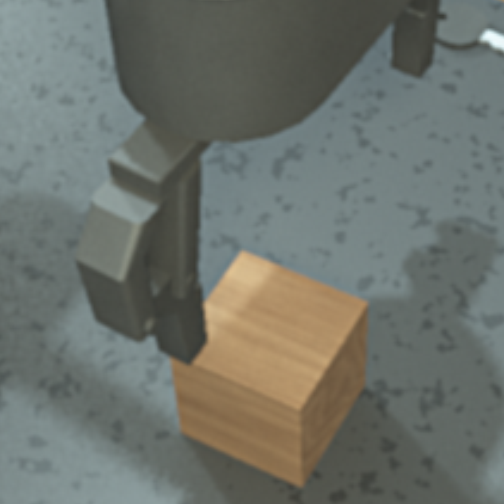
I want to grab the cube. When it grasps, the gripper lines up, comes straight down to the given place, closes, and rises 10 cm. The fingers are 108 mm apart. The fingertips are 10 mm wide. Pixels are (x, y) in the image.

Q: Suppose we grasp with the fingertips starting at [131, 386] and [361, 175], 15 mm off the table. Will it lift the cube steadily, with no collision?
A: No.
